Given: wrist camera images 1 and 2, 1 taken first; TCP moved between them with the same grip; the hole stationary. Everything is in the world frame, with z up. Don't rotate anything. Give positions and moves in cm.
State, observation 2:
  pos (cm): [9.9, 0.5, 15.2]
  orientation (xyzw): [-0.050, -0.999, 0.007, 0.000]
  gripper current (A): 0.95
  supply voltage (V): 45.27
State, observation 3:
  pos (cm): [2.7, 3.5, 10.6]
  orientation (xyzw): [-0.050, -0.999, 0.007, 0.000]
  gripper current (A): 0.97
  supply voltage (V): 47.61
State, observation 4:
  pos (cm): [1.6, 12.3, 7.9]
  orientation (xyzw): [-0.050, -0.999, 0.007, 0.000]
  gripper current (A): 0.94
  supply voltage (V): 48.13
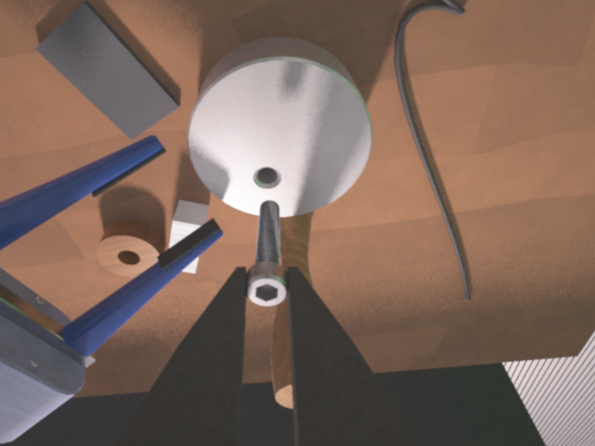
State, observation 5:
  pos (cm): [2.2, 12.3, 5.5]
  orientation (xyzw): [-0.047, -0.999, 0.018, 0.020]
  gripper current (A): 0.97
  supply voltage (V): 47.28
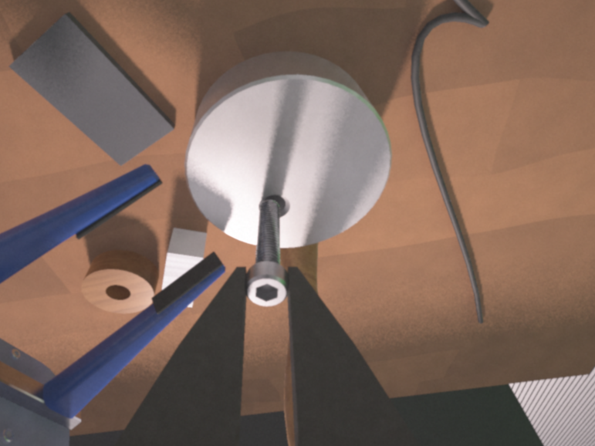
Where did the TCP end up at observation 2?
[9.9, 0.5, 15.2]

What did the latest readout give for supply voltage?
47.28 V

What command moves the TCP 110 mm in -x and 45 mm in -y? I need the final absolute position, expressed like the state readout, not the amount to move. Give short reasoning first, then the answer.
Now at [2.2, 12.3, 5.5]
Move by [-11.0, -4.5, 0.0]
x: 2.2 - 11.0 = -8.8
y: 12.3 - 4.5 = 7.8
z: 5.5 + 0.0 = 5.5
Final answer: [-8.8, 7.8, 5.5]
